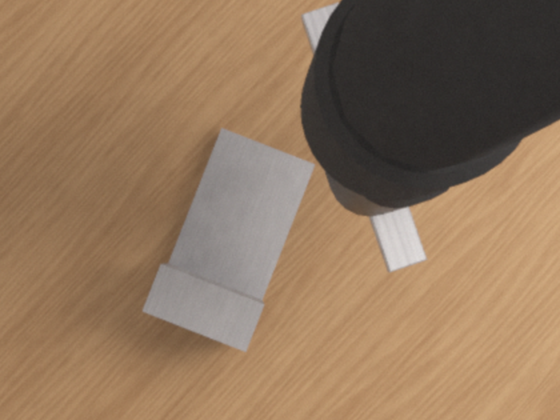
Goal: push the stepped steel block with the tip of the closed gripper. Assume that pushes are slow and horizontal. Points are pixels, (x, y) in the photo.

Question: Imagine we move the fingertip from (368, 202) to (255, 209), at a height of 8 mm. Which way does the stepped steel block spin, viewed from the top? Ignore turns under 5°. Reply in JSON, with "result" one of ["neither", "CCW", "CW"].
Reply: {"result": "CCW"}
